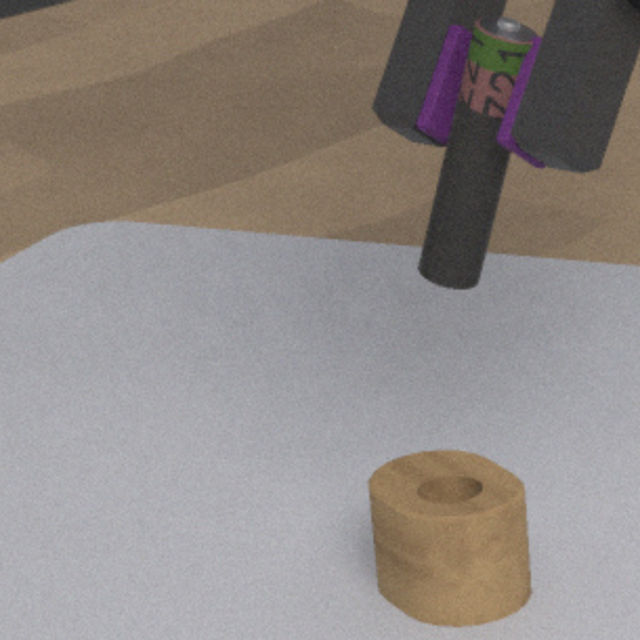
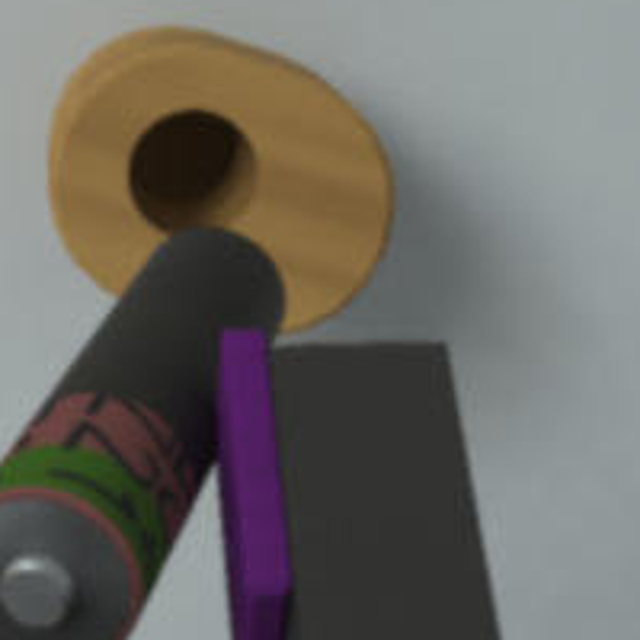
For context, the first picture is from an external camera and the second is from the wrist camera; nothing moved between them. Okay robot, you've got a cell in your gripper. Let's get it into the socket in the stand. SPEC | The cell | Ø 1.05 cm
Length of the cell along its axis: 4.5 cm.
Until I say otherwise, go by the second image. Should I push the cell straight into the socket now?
No. Swing the cell's tail end 16° to the right and 7° toward the top of the picture, pivoting on its tip. Shift the cell 1.2 mm to the right and 2.3 mm toward the top of the picture. Then slide it straight in.
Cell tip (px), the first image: (448, 276)
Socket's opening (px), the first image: (450, 489)
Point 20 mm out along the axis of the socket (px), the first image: (441, 383)
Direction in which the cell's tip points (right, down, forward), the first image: [-0.26, 0.83, 0.49]
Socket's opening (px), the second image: (192, 175)
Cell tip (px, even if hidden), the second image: (213, 296)
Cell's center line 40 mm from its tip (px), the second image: (61, 549)
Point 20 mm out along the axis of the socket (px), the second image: (210, 215)
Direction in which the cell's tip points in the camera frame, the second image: [0.22, -0.38, 0.90]
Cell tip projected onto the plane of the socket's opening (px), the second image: (179, 201)
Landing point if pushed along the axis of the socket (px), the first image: (464, 486)
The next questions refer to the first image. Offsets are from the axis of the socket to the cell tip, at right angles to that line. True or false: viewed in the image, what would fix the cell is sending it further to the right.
False
